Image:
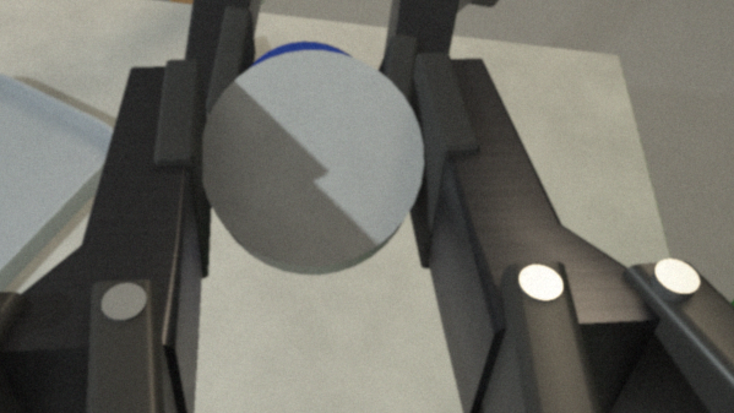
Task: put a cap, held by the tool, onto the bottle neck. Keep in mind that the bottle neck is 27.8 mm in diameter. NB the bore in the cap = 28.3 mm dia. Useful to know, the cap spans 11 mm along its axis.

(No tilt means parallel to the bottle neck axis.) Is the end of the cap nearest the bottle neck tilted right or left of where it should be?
right
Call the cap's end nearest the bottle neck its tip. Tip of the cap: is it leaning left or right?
Right.
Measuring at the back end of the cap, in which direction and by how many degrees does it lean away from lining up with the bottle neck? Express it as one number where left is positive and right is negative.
+3°
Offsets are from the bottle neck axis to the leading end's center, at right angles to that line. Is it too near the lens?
Yes
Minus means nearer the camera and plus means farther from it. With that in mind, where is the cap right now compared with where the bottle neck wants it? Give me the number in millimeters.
-17.9 mm
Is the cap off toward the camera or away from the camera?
toward the camera
